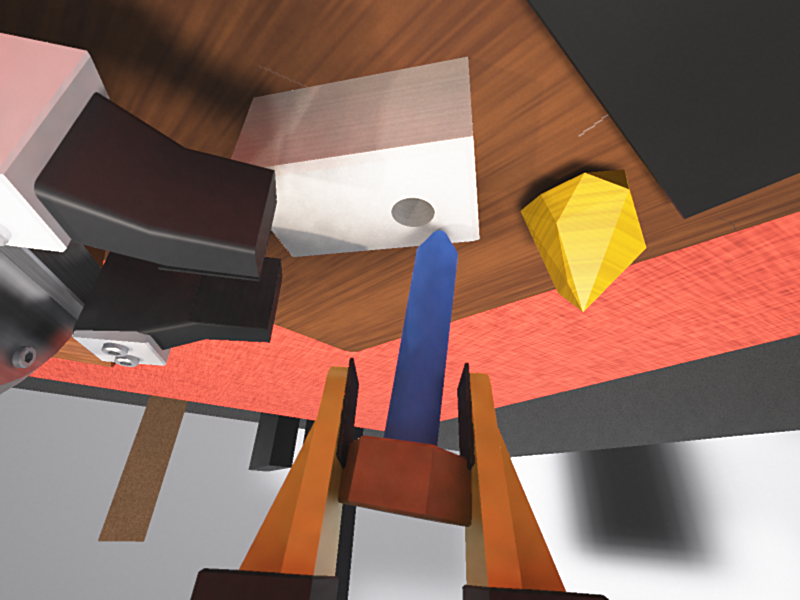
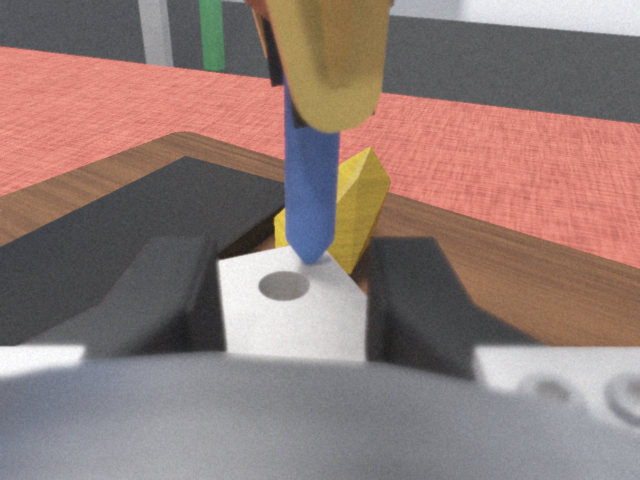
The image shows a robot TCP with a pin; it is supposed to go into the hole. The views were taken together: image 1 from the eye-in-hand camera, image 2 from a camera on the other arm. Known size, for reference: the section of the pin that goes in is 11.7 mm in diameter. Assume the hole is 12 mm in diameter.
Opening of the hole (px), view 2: [284, 285]
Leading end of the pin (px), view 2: [309, 258]
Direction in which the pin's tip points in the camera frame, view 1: [0.17, -0.85, 0.50]
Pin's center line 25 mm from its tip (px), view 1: [429, 310]
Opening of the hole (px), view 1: [412, 212]
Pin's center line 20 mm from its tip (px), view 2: [311, 189]
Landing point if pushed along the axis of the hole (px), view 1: [439, 231]
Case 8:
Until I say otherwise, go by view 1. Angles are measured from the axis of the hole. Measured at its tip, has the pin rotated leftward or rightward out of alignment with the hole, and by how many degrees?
Rightward, 6.5°
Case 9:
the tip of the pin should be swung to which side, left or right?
left
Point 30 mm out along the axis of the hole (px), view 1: [408, 310]
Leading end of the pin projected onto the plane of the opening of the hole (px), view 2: [309, 263]
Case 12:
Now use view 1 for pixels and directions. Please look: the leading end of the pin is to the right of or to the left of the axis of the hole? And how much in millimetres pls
7.7 mm right
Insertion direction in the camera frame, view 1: [0.05, -0.87, 0.48]
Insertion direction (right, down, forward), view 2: [-0.03, 0.86, 0.52]
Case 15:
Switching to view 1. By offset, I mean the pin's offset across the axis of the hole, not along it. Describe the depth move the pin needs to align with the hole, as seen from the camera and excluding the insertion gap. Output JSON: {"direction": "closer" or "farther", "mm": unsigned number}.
{"direction": "closer", "mm": 8.0}
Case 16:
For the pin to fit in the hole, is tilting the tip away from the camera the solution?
No
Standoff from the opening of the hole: 1.3 mm
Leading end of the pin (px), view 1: [439, 235]
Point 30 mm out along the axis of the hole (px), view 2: [283, 165]
